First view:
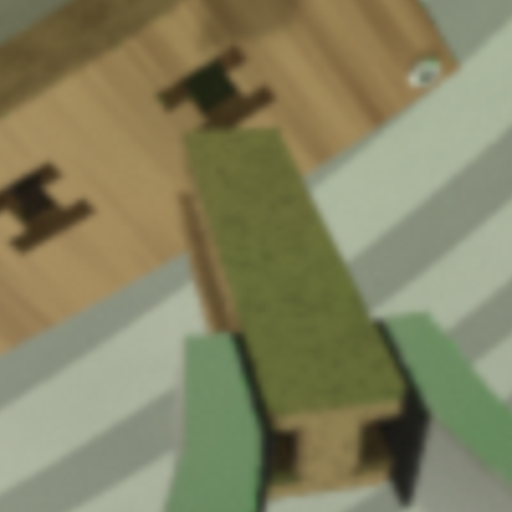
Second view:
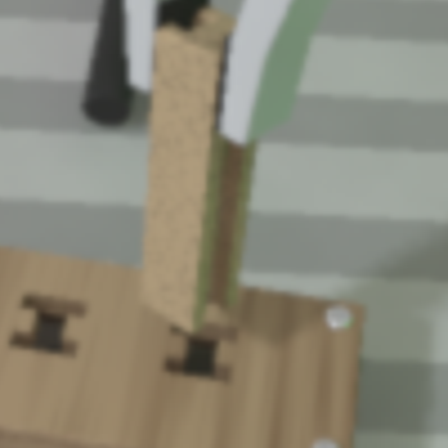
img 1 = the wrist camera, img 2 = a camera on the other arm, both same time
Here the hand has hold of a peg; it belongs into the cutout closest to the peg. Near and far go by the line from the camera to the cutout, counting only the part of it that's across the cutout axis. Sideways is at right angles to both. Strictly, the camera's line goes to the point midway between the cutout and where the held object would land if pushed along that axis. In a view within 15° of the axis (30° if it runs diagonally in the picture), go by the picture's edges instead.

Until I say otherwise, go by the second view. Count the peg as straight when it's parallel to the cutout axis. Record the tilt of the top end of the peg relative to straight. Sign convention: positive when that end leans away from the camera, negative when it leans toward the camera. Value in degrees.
13°
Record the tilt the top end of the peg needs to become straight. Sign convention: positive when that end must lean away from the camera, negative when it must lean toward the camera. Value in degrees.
-13°
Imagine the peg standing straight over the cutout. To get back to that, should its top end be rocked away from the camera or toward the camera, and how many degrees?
Toward the camera, 13 degrees.
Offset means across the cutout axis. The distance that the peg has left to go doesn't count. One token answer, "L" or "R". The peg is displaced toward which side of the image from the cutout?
L
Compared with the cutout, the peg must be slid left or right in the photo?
Right
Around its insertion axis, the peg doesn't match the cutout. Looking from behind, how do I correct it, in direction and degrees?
Counter-clockwise by 34°
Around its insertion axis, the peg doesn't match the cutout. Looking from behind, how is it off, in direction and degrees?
Clockwise by 34°
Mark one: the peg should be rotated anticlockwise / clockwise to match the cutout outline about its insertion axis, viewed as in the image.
anticlockwise
